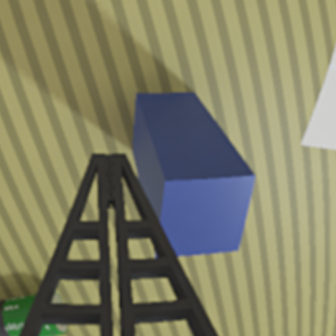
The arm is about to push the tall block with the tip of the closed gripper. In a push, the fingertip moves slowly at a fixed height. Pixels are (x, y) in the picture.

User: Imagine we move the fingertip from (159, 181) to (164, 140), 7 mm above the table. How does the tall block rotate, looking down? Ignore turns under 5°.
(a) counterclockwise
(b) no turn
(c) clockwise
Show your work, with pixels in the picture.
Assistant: In the picture, it goes mostly up.
The center of mass is at (180, 161). Projected to the push's height, it's at (165, 127).
The push's line passes through the center of mass.
Pushing up, through the center of mass, slides it with almost no turn.
Answer: b
